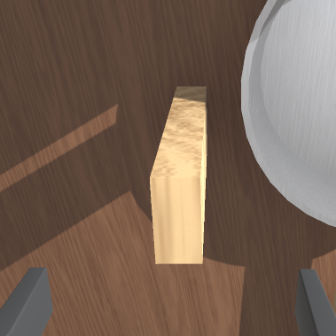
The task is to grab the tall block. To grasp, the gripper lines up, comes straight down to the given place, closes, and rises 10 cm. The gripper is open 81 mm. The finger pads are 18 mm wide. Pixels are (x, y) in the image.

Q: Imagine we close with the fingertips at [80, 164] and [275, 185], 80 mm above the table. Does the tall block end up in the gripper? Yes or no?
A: Yes
